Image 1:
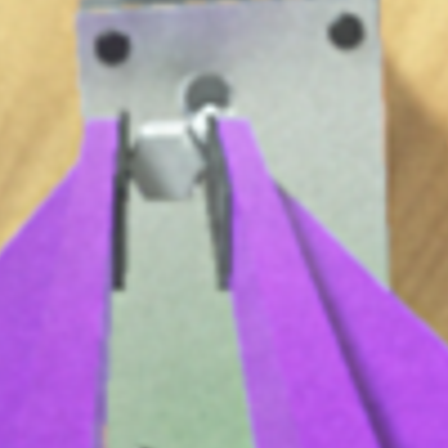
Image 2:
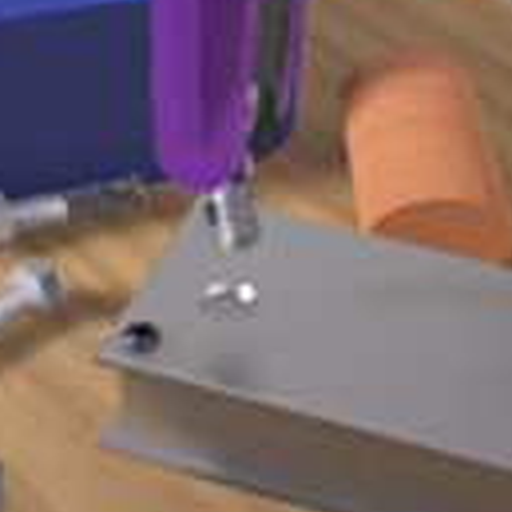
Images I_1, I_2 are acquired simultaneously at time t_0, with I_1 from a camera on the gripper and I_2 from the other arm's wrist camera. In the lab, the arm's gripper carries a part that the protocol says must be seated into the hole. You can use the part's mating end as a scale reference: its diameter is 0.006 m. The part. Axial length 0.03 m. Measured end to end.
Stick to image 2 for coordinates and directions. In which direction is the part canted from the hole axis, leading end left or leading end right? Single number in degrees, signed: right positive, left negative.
+9
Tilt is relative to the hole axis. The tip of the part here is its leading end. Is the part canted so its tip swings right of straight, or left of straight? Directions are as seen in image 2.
Right
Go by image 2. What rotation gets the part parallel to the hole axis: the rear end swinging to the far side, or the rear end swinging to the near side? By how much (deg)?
Far side, 13 degrees
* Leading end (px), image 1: (214, 126)
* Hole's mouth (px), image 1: (208, 98)
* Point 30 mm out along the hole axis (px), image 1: (218, 147)
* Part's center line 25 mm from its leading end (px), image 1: (172, 158)
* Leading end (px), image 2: (242, 239)
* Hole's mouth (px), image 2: (229, 301)
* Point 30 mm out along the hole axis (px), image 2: (239, 137)
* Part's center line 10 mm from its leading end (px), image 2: (235, 193)
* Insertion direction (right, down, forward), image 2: [-0.07, 0.75, 0.66]
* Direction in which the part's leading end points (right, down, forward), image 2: [0.08, 0.59, 0.81]
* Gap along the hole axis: 12.3 mm
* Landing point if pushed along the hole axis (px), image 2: (238, 303)
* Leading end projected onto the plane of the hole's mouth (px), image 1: (210, 107)
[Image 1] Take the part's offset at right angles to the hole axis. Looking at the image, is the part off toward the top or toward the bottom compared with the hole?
It's off toward the bottom of the image.
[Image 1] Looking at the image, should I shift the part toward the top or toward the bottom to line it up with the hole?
Shift it toward the top of the image.
